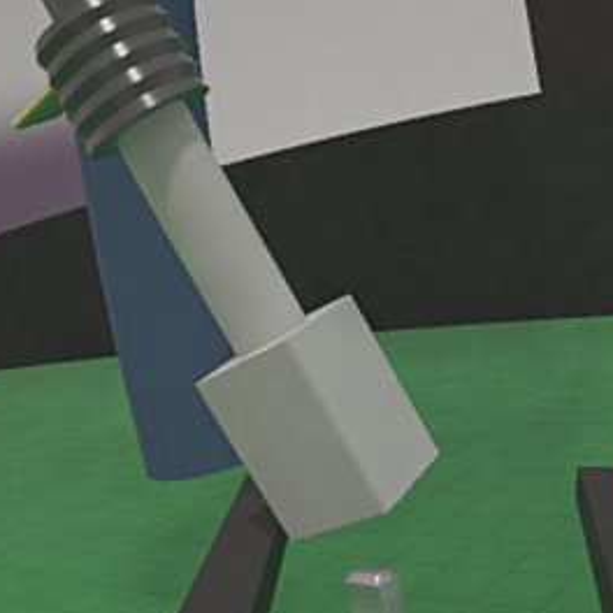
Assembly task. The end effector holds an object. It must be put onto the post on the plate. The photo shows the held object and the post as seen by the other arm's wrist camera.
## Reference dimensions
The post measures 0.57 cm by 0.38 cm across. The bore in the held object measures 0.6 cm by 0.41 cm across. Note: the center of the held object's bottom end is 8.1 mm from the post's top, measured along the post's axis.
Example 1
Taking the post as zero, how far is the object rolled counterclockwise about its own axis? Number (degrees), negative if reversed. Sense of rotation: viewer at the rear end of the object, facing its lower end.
8
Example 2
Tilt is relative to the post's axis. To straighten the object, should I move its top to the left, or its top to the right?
Top to the right
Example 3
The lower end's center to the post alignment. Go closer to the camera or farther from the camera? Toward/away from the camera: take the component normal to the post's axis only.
closer
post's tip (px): (369, 570)
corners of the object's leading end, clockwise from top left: (345, 485), (442, 452), (390, 513), (289, 544)
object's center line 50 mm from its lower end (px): (163, 149)
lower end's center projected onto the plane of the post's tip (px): (378, 556)
